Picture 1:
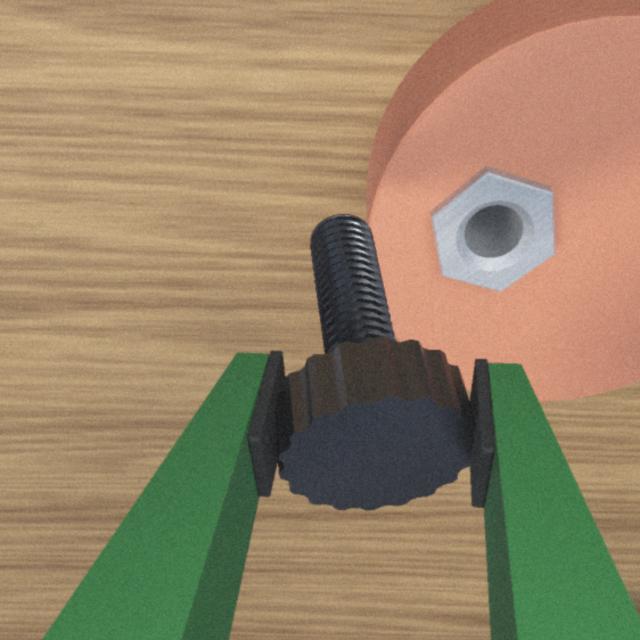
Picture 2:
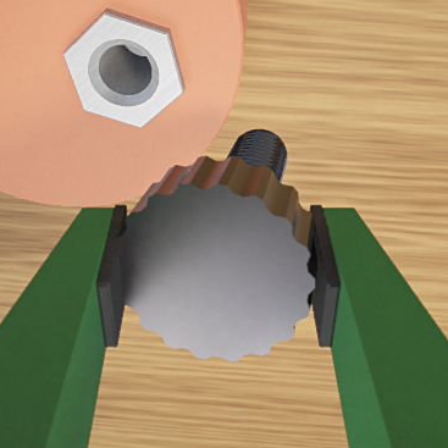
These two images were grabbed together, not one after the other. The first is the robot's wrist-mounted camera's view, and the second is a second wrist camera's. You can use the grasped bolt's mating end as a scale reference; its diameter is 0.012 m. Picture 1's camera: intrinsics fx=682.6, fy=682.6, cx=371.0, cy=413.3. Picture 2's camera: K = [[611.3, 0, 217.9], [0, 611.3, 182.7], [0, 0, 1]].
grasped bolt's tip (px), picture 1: (341, 239)
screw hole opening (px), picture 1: (494, 237)
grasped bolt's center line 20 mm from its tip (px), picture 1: (354, 315)
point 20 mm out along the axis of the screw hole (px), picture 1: (509, 290)
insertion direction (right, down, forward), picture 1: [-0.01, -0.69, 0.72]
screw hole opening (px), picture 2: (123, 73)
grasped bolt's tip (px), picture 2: (260, 154)
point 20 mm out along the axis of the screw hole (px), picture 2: (103, 113)
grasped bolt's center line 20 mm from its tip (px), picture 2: (244, 192)
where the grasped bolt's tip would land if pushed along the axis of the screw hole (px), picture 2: (261, 116)
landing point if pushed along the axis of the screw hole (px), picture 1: (343, 194)

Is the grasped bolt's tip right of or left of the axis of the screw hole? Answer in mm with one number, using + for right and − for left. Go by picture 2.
+33

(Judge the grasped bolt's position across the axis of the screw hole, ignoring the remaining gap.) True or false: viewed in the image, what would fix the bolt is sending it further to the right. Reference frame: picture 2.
False

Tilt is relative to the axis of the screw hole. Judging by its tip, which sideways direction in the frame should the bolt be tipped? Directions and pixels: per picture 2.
Left

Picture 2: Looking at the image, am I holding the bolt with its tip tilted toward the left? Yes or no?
No

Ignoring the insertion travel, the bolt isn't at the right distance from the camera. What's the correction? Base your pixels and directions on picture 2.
Bring it closer to the camera.

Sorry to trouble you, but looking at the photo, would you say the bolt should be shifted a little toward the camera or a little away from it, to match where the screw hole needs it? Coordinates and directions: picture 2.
toward

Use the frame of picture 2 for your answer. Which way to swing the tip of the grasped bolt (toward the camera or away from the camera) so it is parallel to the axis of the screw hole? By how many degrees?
toward, 7.1 degrees

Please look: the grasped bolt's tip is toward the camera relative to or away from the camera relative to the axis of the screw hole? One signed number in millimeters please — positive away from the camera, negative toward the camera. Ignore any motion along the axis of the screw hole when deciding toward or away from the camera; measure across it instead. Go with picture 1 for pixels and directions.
-15

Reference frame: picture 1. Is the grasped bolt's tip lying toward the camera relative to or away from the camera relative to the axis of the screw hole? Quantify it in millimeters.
toward, 15 mm

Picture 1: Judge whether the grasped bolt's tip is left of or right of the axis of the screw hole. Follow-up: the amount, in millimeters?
left, 30 mm

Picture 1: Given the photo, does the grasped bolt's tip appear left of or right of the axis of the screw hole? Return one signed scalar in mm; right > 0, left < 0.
-30
